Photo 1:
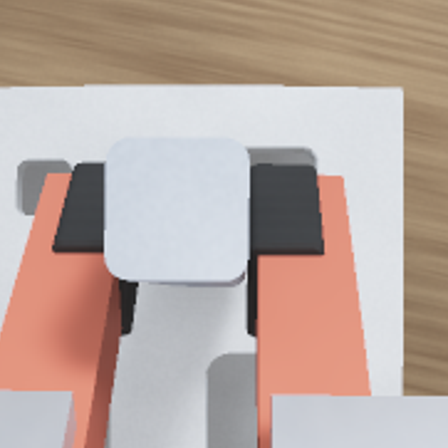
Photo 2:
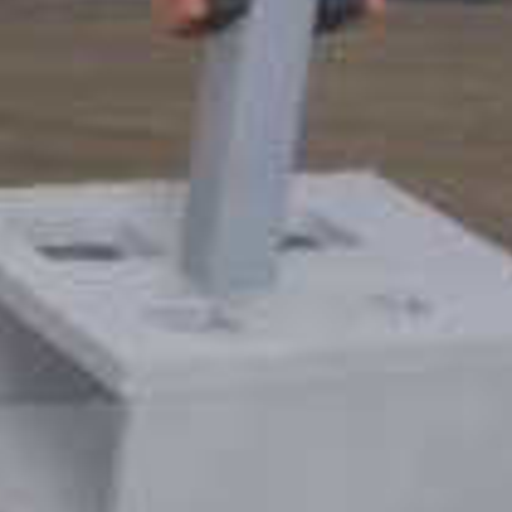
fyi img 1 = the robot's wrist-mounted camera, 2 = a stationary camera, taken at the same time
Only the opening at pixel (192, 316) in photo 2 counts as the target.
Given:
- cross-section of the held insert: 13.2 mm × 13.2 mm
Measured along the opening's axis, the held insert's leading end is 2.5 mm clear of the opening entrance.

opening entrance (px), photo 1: (275,187)
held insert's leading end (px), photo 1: (206,246)
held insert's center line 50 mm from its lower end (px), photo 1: (193,229)
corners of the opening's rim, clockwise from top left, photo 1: (235,147), (316,148), (315,228), (235,227)
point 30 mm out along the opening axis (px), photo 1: (283,165)
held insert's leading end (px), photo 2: (225,277)
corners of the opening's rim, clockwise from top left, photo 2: (136,304), (208,300), (248,328), (175,333)
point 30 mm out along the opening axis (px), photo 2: (216,142)
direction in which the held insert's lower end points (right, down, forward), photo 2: [-0.09, 0.93, 0.36]
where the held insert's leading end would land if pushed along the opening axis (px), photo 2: (223,291)
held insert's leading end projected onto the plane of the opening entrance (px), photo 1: (206,247)

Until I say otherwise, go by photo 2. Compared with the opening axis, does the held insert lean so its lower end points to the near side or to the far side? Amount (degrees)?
near side, 1°

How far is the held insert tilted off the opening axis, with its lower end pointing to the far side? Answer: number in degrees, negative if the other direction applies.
-1

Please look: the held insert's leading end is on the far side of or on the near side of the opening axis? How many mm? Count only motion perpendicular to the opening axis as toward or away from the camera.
far side, 14.6 mm

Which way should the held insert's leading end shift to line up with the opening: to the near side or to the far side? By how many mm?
near side, 14.6 mm

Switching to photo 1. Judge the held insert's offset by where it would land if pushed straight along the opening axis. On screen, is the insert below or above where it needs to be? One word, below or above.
below
